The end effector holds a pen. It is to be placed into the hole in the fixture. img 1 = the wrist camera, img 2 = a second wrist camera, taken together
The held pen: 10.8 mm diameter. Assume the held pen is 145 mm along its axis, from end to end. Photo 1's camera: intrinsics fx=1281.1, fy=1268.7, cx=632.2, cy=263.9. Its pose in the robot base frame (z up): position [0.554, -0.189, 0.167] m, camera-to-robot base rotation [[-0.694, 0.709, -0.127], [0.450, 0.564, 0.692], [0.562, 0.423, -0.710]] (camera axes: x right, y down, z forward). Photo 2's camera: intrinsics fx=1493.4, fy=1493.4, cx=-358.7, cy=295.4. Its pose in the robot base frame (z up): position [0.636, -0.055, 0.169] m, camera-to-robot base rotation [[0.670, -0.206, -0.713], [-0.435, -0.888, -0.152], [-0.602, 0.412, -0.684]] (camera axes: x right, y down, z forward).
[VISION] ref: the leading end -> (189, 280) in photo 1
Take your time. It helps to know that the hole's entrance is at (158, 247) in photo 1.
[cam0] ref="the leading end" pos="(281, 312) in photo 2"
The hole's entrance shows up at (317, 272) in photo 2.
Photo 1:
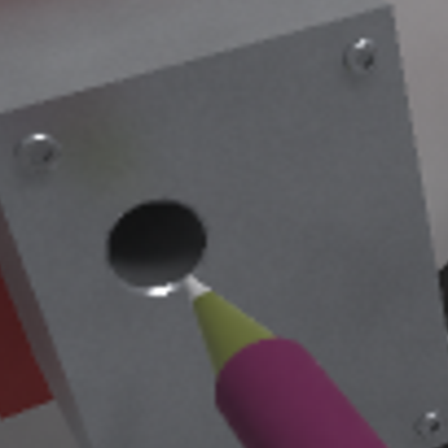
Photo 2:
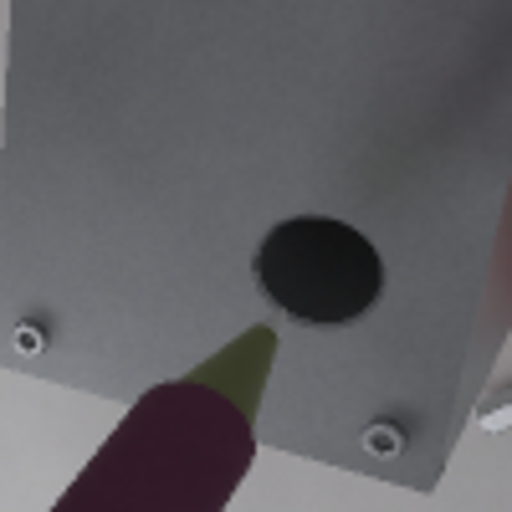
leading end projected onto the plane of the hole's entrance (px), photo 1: (163, 245)
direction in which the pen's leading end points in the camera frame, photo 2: [0.60, -0.42, 0.68]
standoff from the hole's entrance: 10 mm
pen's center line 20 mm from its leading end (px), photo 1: (248, 359)
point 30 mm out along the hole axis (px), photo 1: (242, 362)
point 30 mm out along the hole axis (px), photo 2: (219, 406)
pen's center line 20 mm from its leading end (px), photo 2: (212, 406)
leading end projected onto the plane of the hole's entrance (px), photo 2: (311, 271)
